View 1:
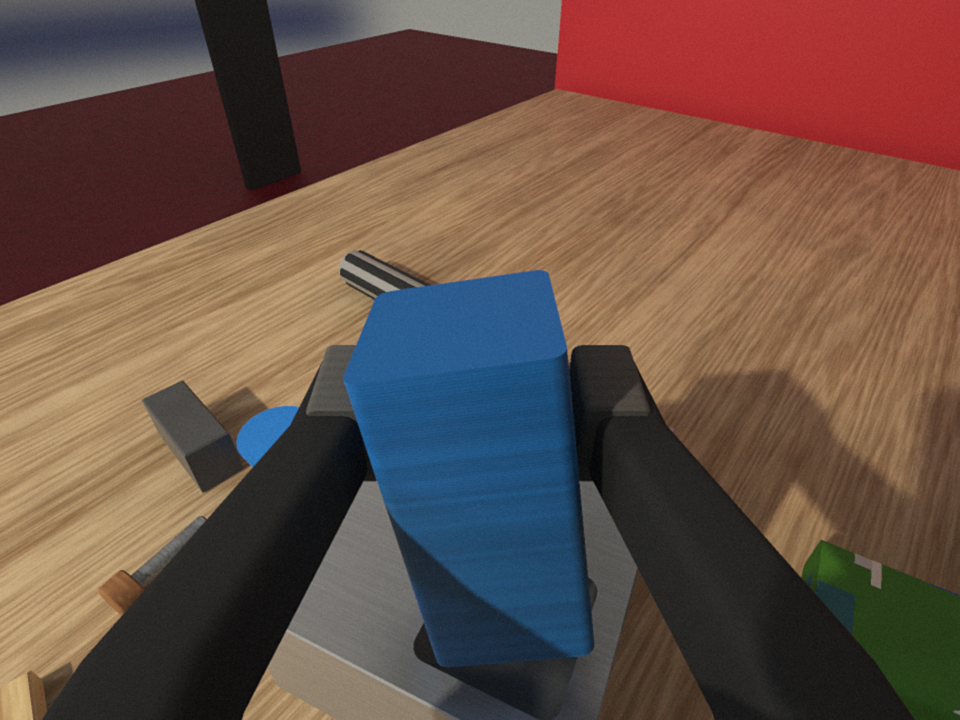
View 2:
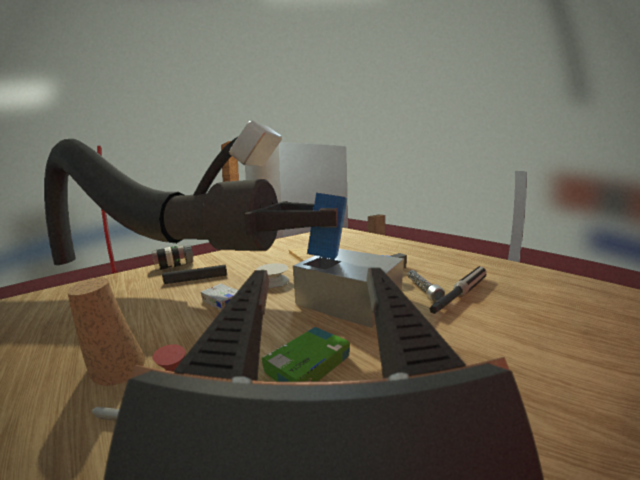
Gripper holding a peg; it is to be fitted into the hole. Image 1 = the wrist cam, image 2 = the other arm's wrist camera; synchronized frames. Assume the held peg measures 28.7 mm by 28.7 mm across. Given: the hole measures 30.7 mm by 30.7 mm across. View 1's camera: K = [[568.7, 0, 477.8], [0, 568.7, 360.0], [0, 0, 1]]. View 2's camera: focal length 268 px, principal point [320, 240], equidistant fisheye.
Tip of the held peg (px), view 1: [511, 591]
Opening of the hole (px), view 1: [508, 616]
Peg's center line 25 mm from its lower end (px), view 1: [493, 499]
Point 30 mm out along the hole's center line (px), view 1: [514, 532]
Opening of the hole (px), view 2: [322, 262]
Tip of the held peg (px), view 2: [322, 254]
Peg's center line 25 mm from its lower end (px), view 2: [326, 230]
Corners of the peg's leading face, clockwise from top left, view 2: [305, 254], [312, 250], [338, 255], [334, 259]
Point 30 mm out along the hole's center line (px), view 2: [321, 234]
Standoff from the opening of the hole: 8.7 mm
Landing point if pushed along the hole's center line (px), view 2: [323, 262]
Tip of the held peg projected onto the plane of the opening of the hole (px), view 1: [510, 613]

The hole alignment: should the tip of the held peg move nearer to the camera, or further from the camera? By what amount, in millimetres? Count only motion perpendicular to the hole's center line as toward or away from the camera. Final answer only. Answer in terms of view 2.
0.4 mm further

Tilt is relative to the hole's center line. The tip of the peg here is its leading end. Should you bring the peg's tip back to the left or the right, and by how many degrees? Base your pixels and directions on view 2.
The right, 11°

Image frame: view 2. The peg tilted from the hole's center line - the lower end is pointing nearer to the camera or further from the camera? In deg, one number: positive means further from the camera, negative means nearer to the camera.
-7

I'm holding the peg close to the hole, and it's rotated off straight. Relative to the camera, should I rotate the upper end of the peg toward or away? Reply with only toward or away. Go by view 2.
toward

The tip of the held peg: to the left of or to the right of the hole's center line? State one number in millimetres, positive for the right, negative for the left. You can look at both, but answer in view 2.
0.6

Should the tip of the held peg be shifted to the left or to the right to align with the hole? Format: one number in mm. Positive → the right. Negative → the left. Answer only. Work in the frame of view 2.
-0.6

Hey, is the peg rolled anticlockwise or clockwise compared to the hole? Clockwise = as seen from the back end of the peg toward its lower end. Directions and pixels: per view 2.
Anticlockwise

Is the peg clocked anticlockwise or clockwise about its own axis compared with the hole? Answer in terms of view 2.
Anticlockwise
